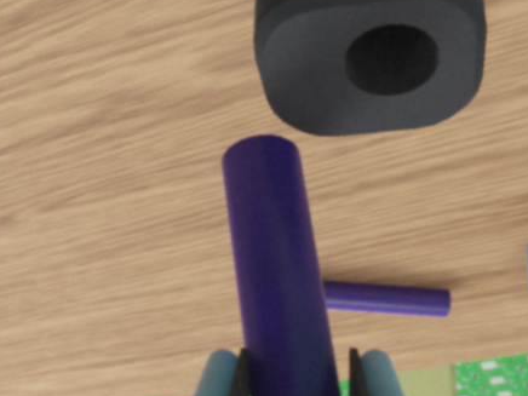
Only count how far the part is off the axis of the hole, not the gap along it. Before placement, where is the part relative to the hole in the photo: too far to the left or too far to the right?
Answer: It's too far to the left.

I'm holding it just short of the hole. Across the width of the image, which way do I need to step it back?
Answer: To the right.

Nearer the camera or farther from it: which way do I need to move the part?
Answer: Nearer the camera.

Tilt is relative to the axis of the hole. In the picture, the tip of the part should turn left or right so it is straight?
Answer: right

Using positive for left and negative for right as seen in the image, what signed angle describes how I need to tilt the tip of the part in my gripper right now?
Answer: -8.5°

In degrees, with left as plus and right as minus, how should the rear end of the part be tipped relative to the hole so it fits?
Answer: +8.5°
